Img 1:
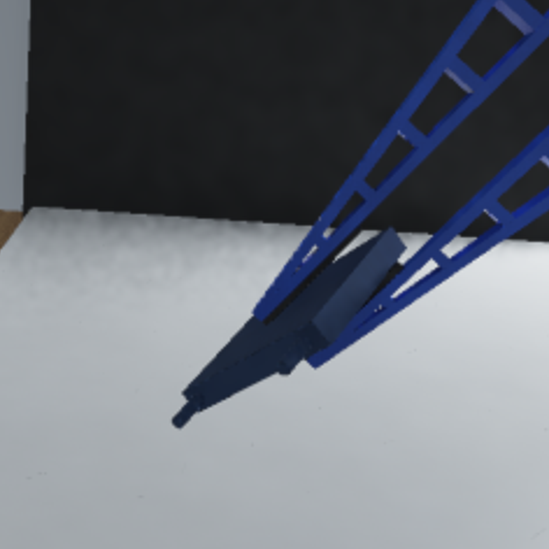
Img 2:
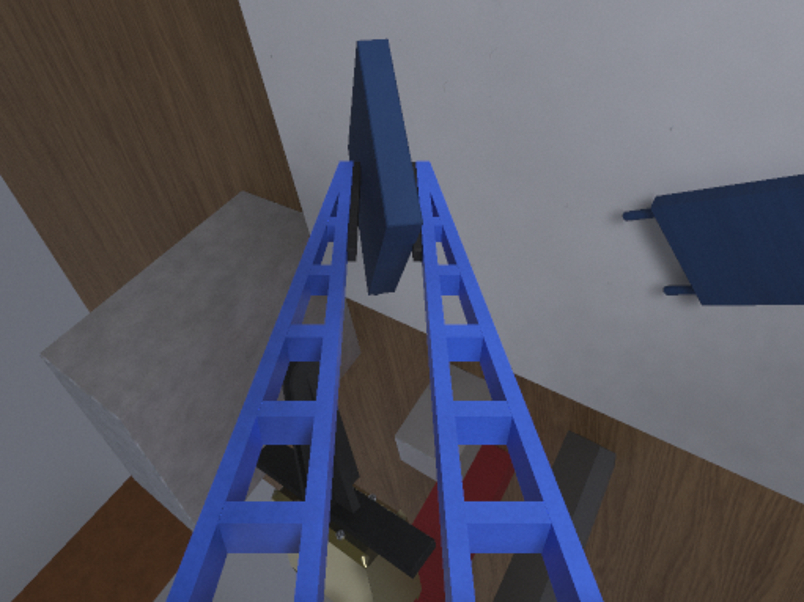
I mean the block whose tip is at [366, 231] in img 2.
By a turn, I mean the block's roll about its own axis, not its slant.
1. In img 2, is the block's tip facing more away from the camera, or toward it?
Away
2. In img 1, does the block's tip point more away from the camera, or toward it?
Toward
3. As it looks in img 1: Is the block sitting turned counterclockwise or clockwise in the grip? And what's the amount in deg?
Clockwise, 9°
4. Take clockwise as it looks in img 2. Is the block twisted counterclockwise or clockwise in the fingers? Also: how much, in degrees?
Counterclockwise, 9°
